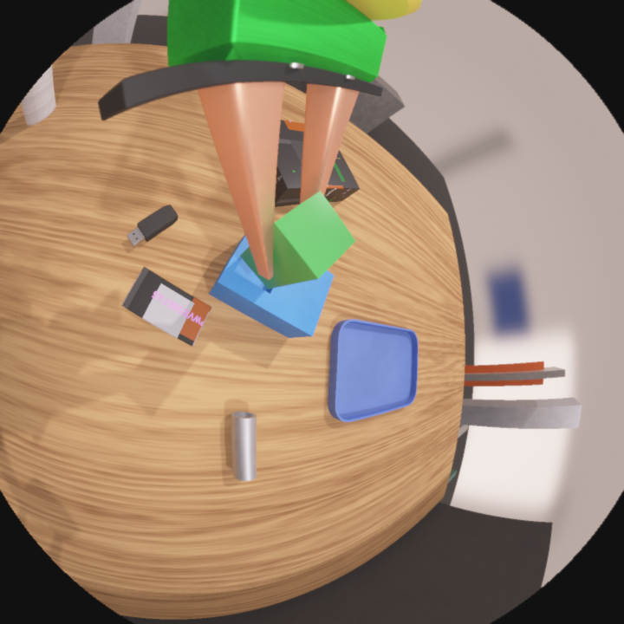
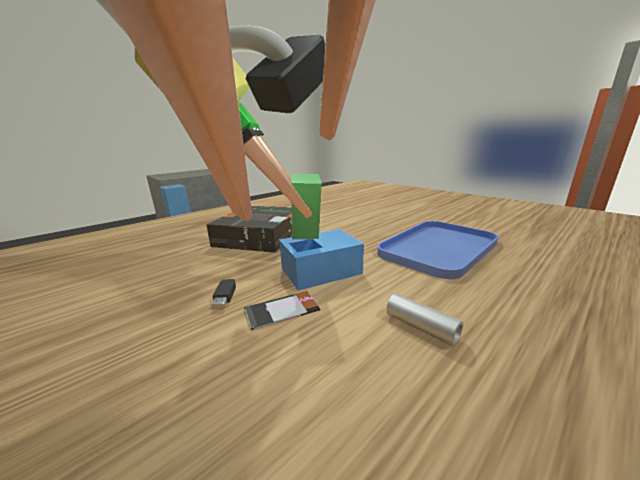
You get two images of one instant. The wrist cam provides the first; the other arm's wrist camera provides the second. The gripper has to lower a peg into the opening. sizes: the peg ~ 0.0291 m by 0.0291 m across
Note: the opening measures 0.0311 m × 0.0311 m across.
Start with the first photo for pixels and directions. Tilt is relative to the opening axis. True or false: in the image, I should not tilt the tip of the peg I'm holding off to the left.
False
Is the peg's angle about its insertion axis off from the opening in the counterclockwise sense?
No.
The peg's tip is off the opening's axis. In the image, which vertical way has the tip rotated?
Up
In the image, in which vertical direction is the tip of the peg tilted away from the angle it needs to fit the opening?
Up
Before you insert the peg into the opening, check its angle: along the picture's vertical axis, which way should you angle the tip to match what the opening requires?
Down
